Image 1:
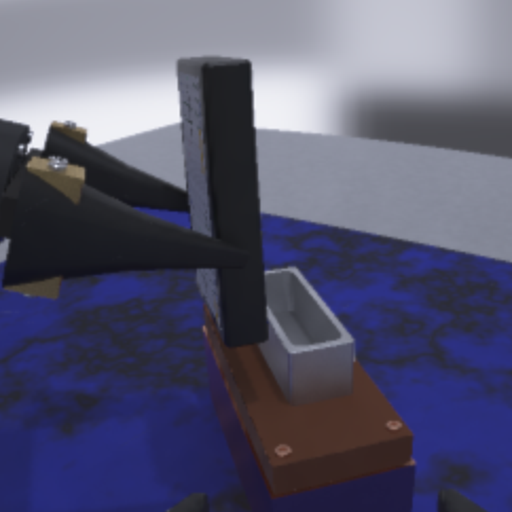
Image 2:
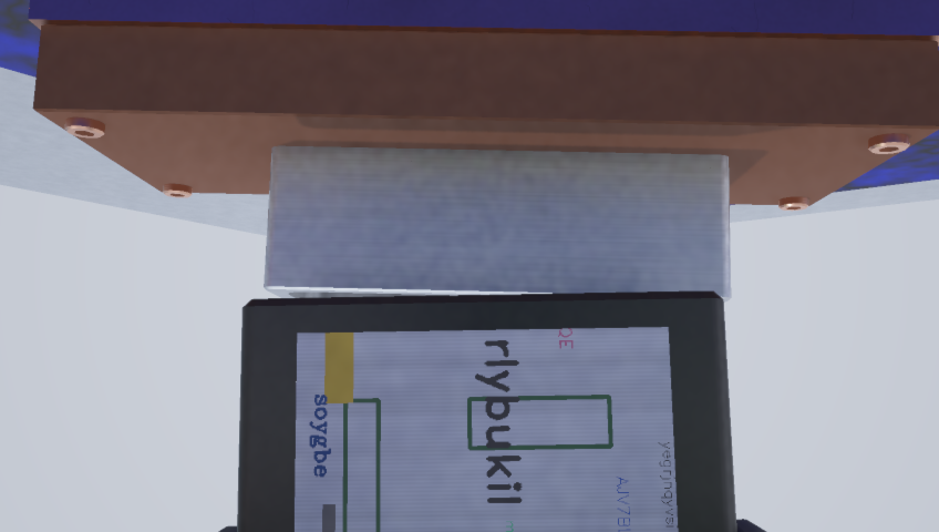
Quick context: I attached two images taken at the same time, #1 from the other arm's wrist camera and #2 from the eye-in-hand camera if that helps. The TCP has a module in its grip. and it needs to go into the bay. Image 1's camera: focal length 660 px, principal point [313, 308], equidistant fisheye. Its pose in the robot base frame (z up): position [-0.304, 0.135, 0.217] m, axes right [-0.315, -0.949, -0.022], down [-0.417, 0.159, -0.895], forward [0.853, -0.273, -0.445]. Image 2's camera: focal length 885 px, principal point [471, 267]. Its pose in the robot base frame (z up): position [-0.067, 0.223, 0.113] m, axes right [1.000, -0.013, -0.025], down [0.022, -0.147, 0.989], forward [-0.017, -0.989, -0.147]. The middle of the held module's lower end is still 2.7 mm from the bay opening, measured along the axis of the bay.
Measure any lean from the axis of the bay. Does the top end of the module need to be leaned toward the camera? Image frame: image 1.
Yes

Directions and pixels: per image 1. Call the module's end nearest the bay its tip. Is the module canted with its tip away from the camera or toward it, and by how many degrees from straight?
Tip toward the camera, 2°

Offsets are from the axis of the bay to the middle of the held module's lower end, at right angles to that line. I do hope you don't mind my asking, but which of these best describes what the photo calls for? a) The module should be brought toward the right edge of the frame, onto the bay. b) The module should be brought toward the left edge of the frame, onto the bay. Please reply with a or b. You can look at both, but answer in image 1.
a

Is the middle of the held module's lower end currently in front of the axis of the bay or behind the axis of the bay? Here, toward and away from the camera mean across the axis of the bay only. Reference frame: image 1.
in front

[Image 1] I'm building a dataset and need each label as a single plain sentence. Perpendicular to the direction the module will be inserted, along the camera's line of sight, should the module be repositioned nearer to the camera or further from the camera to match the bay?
It should be repositioned further from the camera.
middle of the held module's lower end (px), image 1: [229, 311]
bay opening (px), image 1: [292, 304]
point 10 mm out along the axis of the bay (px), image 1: [291, 282]
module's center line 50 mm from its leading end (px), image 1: [218, 190]
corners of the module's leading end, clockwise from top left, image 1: [198, 286], [229, 281], [266, 342], [229, 348]
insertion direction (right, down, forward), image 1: [0.02, 0.90, 0.45]
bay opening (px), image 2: [495, 302]
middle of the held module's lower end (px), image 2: [482, 300]
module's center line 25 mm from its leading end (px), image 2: [484, 476]
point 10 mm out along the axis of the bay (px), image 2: [494, 359]
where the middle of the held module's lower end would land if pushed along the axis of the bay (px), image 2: [482, 282]
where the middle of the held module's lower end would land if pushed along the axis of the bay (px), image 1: [229, 317]

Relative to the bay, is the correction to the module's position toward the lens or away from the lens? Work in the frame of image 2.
Away from the lens

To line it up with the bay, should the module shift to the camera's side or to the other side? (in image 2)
the other side
